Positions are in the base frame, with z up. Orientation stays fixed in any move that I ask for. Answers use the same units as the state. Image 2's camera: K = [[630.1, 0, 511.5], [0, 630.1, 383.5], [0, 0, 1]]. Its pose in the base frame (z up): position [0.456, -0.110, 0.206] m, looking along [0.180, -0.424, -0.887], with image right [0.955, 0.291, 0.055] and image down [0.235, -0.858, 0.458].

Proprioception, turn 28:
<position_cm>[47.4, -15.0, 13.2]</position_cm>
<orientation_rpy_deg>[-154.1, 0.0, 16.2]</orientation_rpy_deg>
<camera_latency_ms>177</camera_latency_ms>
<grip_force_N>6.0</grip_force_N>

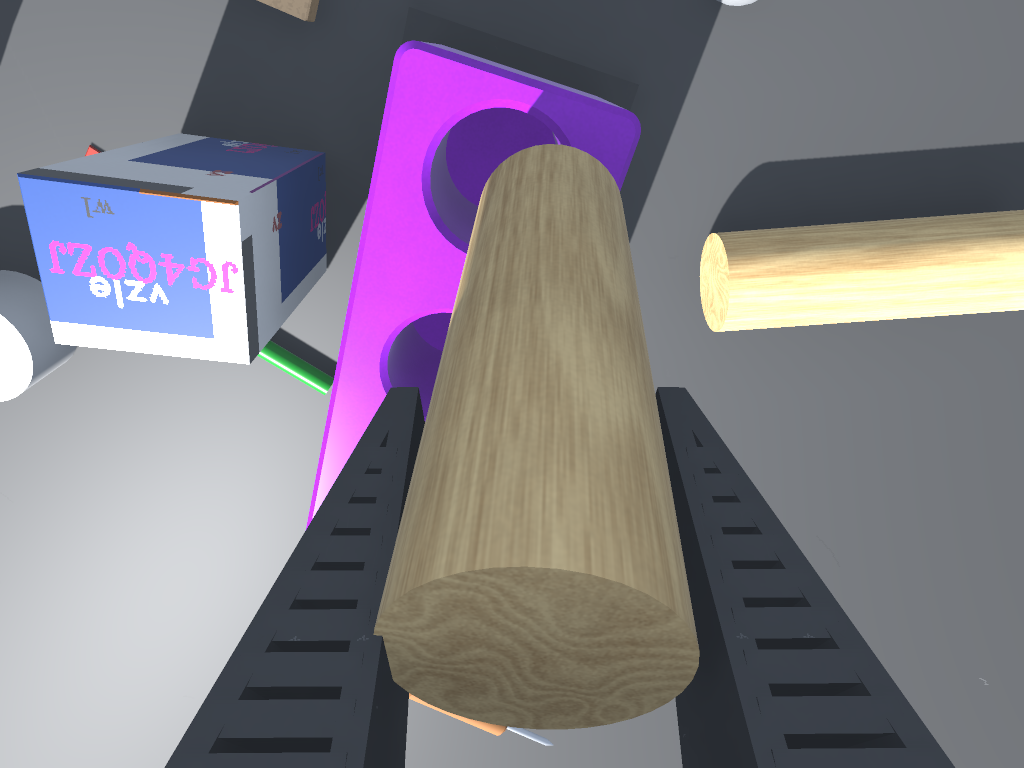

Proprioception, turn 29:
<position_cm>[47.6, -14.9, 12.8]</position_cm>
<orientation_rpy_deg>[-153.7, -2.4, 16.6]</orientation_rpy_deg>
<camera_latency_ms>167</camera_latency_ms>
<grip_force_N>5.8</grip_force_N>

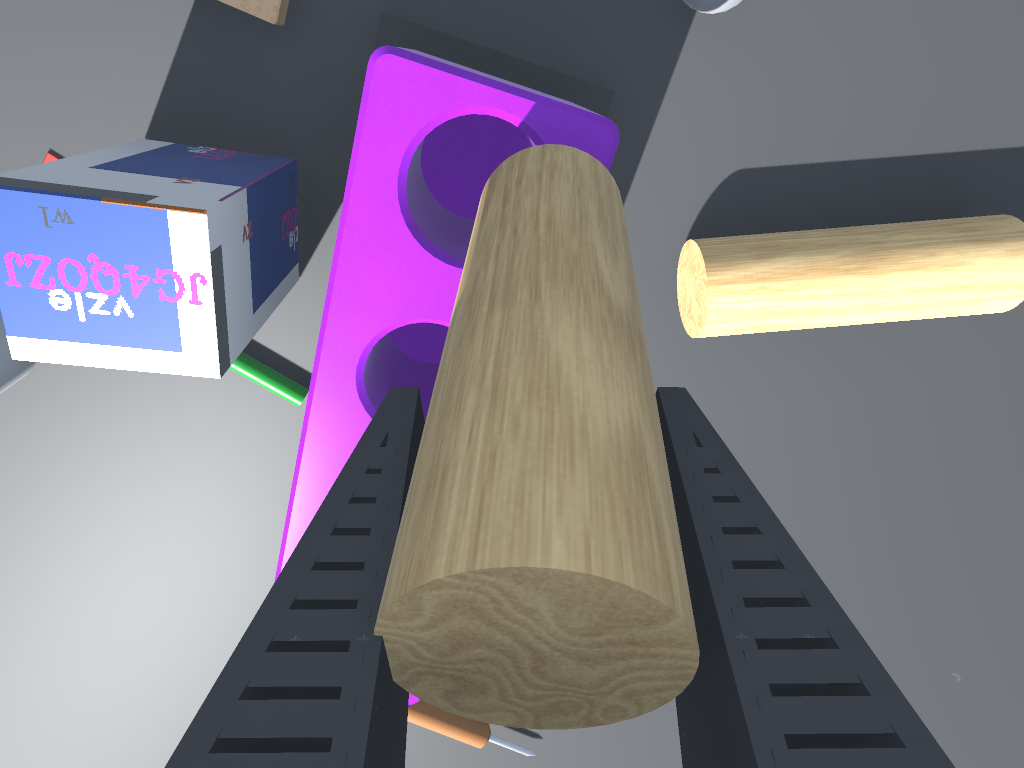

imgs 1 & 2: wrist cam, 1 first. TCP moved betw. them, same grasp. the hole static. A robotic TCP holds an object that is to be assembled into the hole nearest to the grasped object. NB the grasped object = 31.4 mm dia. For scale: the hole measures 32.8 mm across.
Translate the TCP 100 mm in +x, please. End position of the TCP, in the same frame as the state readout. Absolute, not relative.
[57.6, -14.9, 12.8]
